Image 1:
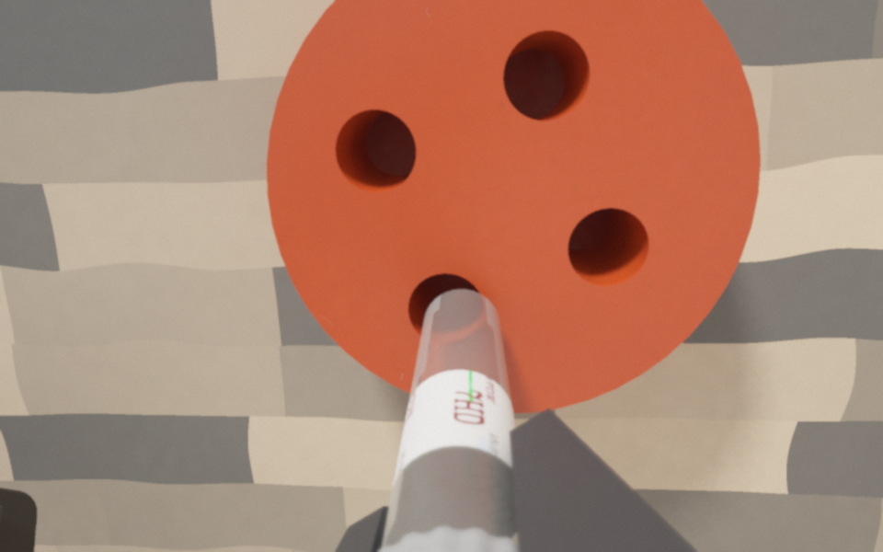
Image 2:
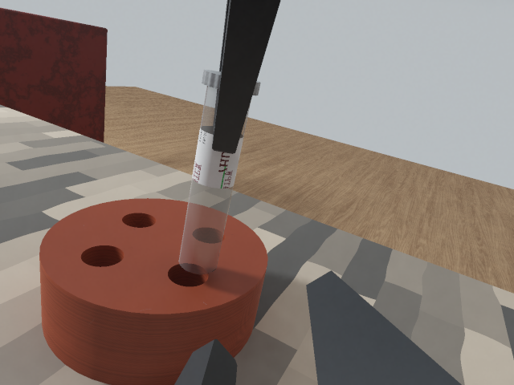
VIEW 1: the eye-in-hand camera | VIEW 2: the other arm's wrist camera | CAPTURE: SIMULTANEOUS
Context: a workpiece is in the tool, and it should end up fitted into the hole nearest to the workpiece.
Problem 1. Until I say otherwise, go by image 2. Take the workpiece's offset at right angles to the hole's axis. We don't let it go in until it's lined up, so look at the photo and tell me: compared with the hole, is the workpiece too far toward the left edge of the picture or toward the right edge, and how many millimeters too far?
Toward the right edge, 4.1 mm

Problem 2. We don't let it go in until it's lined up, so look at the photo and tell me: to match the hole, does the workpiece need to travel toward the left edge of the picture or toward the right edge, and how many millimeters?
Toward the left edge, 4.1 mm

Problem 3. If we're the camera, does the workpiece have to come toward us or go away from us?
toward us

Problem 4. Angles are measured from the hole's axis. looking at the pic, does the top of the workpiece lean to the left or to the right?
right
